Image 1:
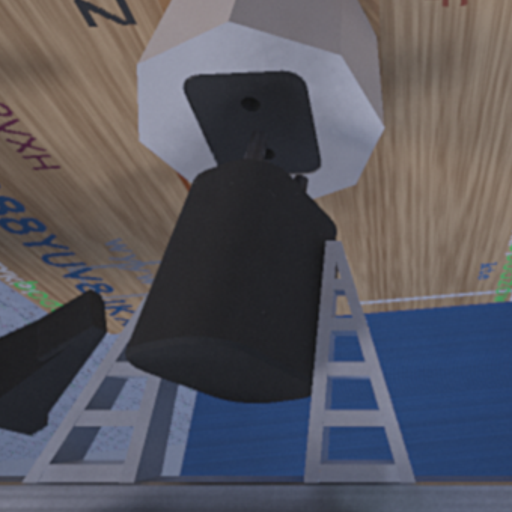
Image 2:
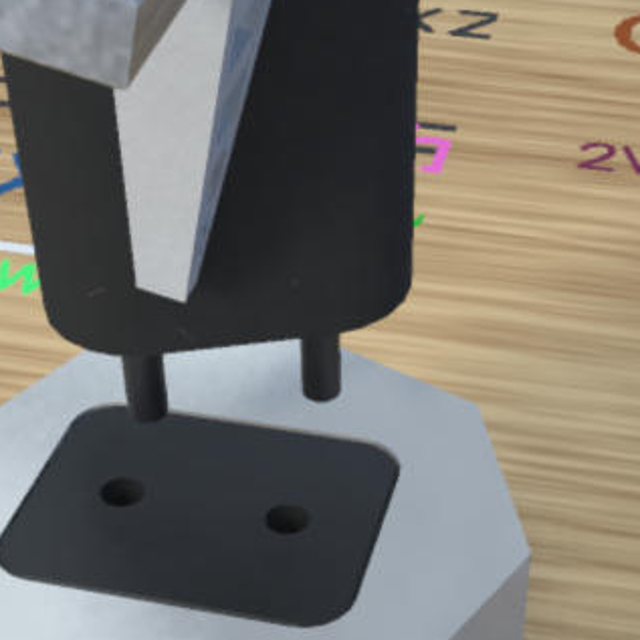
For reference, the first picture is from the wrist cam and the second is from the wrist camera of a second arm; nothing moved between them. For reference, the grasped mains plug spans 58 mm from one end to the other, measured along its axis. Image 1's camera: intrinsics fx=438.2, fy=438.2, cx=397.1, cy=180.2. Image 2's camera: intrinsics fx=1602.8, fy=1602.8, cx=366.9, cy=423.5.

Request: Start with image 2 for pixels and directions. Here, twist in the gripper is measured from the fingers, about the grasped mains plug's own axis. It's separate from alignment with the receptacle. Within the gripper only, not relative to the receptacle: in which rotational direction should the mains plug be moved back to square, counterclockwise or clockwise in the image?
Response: Clockwise
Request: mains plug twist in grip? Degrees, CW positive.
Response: -24°
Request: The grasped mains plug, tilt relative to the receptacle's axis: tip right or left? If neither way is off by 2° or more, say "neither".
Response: neither
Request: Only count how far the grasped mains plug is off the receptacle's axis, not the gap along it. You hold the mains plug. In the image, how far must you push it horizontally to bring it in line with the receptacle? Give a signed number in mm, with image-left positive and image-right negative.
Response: +4 mm
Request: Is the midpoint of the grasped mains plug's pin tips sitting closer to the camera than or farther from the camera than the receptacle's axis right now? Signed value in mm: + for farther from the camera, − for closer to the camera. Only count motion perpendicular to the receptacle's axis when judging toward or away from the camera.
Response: +6
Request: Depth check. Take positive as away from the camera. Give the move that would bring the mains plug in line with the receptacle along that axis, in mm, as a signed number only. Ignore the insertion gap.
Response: -6
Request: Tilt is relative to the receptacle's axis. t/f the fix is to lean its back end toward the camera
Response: false
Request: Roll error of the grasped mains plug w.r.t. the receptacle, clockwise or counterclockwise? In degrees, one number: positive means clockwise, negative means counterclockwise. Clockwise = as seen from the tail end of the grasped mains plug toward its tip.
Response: -24
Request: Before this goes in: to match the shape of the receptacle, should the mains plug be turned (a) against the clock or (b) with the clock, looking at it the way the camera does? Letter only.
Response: b
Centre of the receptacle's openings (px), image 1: (259, 130)
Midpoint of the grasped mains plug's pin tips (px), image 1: (282, 157)
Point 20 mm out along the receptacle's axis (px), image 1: (249, 183)
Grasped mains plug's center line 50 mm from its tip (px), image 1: (239, 338)
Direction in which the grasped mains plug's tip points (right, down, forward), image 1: [0.00, -0.76, 0.65]
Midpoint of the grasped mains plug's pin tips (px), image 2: (235, 402)
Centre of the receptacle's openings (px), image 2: (204, 505)
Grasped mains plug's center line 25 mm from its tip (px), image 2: (222, 213)
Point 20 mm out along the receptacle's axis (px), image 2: (194, 356)
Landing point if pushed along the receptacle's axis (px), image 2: (239, 469)
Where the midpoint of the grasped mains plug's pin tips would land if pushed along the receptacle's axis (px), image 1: (285, 134)
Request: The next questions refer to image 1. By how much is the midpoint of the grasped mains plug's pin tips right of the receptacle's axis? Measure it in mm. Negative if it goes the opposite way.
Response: +7
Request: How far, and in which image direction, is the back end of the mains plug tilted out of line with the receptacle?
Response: 4° to the left
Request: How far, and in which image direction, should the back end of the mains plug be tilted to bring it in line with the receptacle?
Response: 4° to the right
